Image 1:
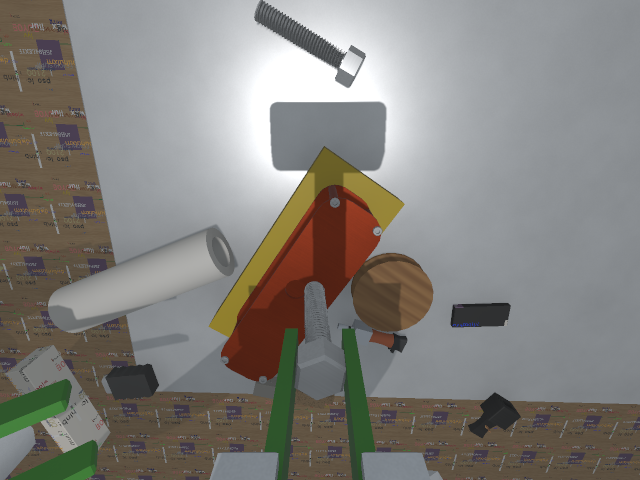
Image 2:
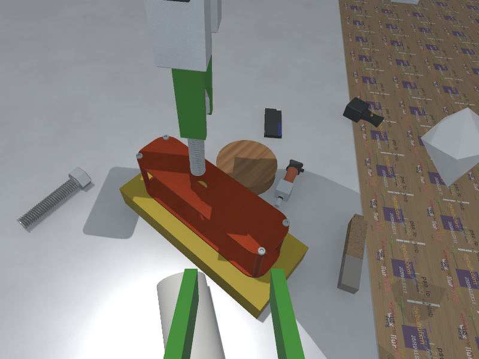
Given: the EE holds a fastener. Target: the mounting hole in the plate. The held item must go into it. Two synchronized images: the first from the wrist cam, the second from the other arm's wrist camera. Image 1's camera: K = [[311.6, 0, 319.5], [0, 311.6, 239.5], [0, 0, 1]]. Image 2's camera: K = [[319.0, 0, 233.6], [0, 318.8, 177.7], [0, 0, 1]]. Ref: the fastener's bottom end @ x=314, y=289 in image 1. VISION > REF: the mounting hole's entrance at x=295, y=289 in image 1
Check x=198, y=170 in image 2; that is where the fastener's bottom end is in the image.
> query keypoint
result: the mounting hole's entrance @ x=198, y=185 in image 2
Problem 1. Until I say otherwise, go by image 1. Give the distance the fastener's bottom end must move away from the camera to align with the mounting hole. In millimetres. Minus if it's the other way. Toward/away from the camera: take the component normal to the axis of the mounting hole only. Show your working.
Image 1: tip at x=314, y=289, mounting hole at x=295, y=289
Image 2: tip at x=198, y=170, mounting hole at x=198, y=185
Let g be the gap along the axis, d the offset away from image 1's camera, and s the offset to the right in image 1
s ≈ 10.9 mm
In image 1 it looks -1.3 mm out along the axis: 0.48 g + 0.87 d - 0.05 s = -1.3
In image 2 it looks 12.0 mm out along the axis: 0.59 g - 0.27 d + 0.76 s = 12.0
Solving: g = 4.7 mm, d = -3.5 mm
So: 3.5
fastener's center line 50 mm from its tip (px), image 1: x=318, y=345
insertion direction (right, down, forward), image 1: [0.00, -0.34, 0.94]
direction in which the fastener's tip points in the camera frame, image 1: [-0.05, -0.33, 0.94]
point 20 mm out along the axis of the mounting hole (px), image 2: x=197, y=169
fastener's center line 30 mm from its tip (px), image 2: x=196, y=142
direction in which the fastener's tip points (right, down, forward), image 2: [-0.04, 0.65, 0.76]
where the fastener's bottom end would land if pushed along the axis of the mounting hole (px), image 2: x=198, y=174
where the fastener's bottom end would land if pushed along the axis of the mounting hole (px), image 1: x=314, y=286
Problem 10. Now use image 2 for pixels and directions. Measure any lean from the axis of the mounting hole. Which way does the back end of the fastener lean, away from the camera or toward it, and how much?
Away from the camera, 3 degrees.
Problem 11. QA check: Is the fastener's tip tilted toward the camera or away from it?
The tip is tilted 3° toward the camera.
